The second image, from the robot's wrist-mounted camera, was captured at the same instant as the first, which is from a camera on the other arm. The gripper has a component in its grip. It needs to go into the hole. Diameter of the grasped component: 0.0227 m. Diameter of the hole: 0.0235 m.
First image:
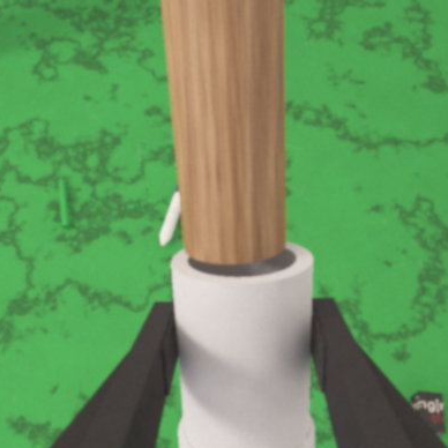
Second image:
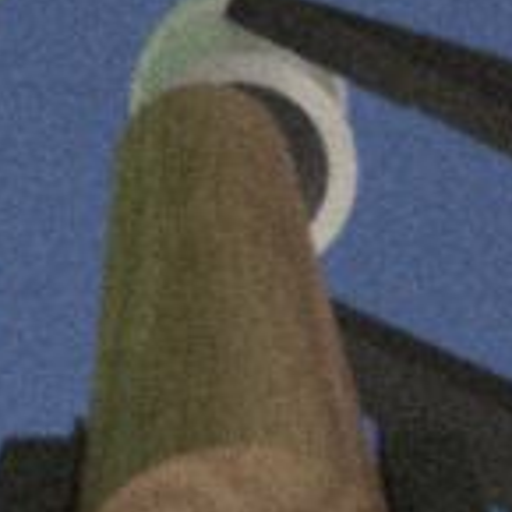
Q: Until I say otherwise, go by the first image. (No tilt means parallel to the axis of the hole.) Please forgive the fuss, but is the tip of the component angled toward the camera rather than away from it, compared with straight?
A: No
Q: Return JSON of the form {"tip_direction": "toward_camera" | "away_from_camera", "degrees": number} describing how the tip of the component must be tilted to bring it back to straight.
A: {"tip_direction": "toward_camera", "degrees": 3.2}
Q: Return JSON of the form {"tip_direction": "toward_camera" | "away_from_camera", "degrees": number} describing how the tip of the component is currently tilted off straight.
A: {"tip_direction": "away_from_camera", "degrees": 3.2}
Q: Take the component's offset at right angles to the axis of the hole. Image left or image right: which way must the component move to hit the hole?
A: Image right
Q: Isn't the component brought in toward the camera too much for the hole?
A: No
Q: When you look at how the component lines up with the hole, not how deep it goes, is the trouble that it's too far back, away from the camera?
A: Yes
